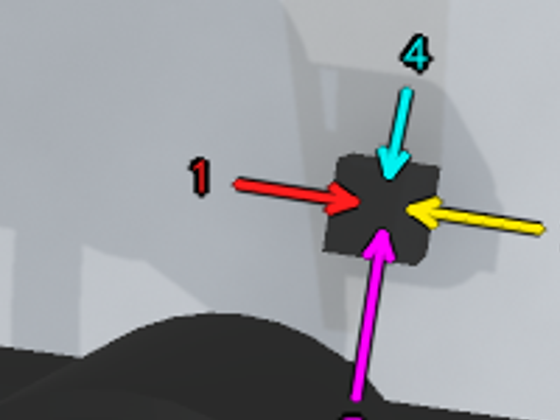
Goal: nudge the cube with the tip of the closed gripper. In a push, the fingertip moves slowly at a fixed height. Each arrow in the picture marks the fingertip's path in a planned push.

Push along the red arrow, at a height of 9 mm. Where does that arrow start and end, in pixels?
From (238, 184) to (353, 202)

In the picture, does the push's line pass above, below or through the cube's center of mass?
Through it

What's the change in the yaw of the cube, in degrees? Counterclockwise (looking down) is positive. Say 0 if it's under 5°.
0
